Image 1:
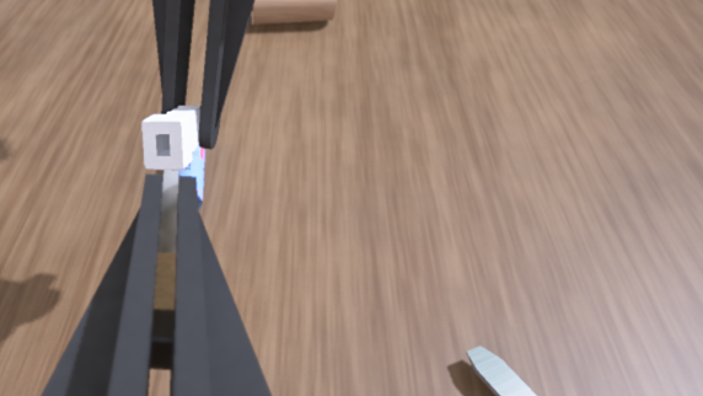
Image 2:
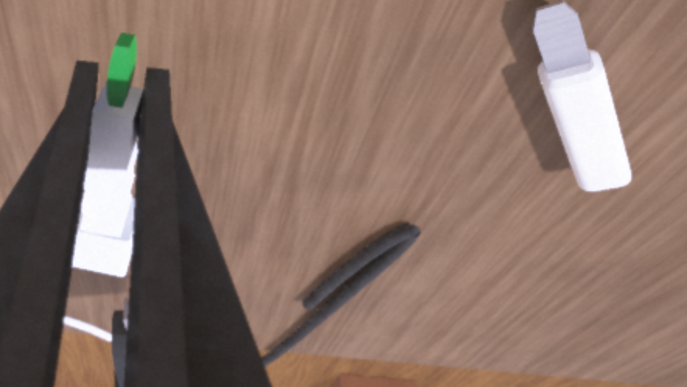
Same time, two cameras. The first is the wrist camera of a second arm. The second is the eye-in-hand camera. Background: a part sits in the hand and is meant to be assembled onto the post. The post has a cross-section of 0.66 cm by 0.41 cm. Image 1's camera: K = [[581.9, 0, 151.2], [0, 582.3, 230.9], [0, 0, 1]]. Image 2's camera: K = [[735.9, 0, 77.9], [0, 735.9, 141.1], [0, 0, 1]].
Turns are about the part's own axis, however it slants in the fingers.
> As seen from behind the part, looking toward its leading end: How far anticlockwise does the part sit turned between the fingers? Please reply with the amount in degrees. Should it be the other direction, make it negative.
-8
